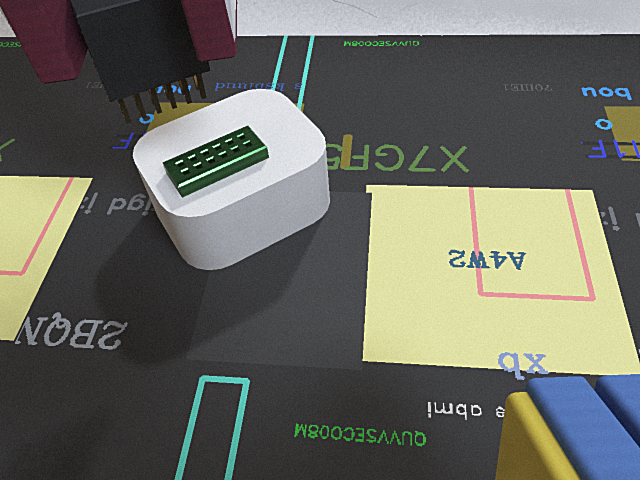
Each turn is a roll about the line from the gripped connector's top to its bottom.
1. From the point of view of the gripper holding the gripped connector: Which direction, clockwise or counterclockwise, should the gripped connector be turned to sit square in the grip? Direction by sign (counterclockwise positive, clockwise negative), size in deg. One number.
-21
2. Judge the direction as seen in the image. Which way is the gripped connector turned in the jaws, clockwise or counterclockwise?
Counterclockwise
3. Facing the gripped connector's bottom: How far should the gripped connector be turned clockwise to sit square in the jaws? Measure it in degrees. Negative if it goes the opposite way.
-21
